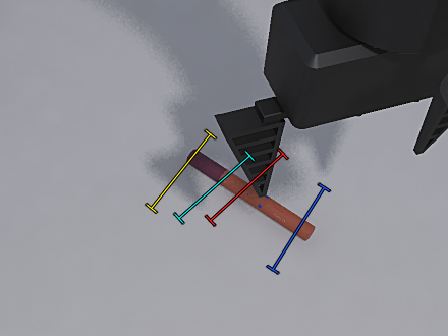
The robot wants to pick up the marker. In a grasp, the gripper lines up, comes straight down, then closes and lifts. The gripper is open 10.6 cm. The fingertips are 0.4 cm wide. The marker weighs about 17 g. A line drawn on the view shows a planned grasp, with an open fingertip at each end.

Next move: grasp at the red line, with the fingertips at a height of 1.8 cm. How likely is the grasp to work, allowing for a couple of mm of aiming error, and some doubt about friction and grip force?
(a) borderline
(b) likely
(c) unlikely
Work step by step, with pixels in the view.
Open fingertips: (210, 220) and (283, 153)
Way in: clear.
Between the pads: nothing. They close 0.2 cm short of it.
Answer: c
